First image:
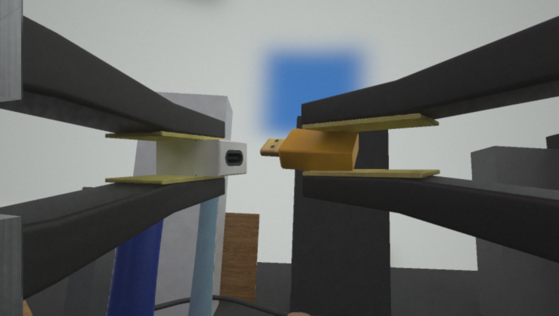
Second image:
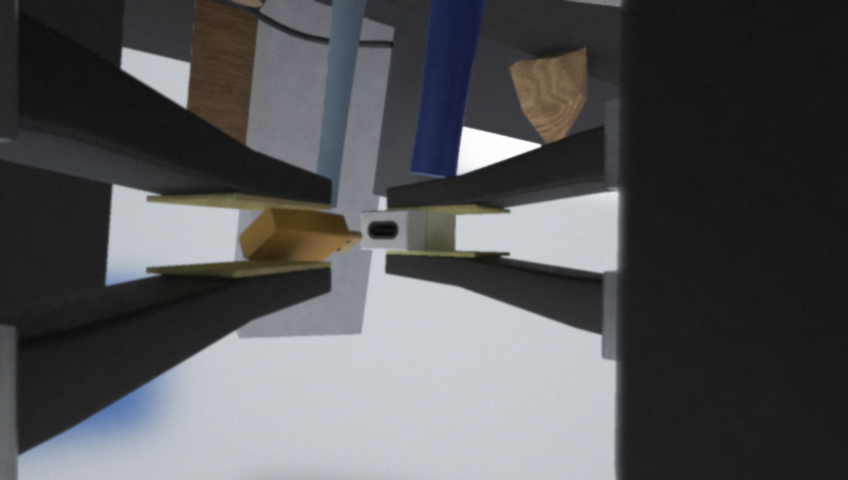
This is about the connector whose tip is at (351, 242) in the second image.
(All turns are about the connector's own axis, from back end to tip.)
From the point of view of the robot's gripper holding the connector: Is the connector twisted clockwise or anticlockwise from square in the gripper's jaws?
Anticlockwise
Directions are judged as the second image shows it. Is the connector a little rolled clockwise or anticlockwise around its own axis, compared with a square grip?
Anticlockwise
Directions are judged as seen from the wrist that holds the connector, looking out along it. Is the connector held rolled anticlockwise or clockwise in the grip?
Anticlockwise
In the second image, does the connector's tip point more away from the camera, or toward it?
Away
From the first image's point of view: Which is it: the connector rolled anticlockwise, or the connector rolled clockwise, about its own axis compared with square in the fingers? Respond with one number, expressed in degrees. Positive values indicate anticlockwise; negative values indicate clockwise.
31
